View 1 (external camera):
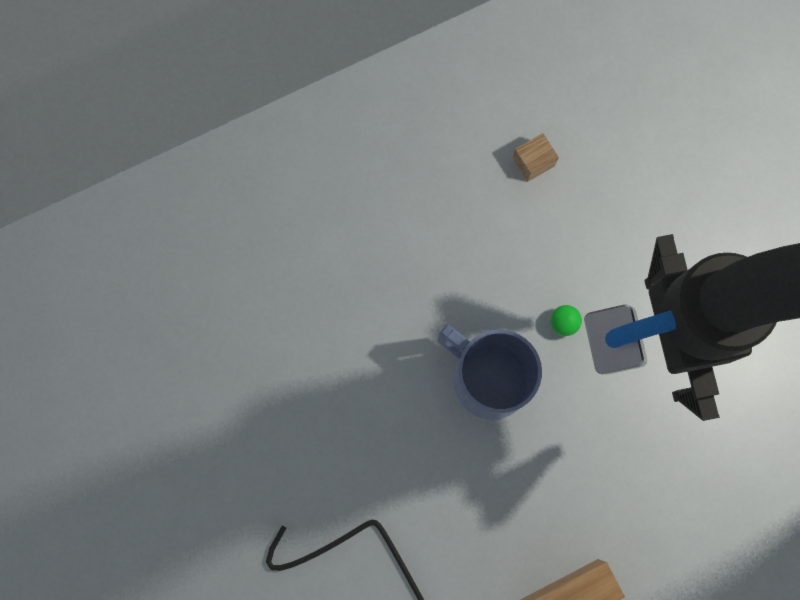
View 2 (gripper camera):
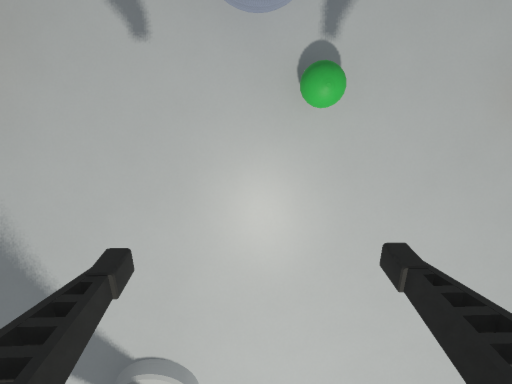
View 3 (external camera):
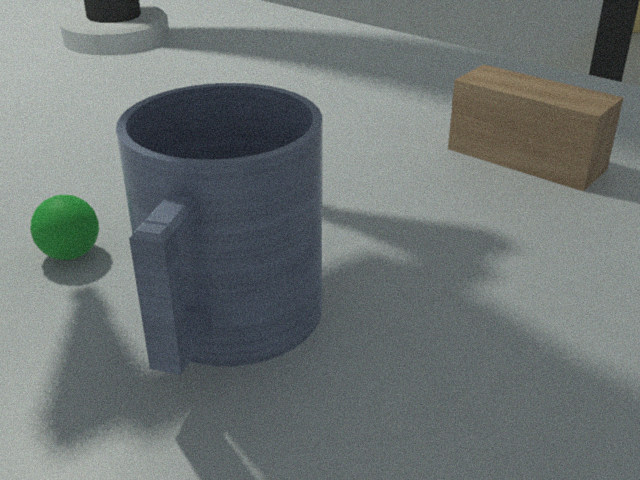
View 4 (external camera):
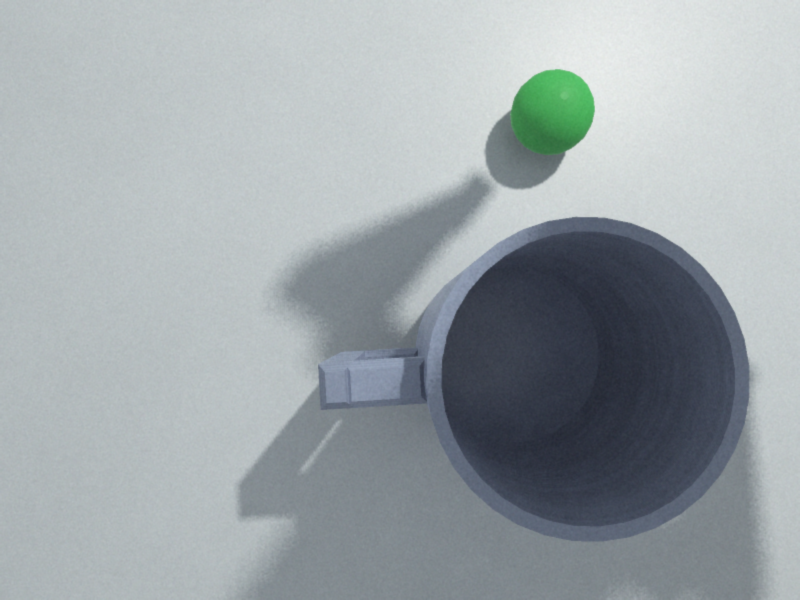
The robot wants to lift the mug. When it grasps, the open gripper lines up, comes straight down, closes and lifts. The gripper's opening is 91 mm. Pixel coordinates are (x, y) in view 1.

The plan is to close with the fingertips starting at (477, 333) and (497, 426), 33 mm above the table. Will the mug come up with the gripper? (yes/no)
yes
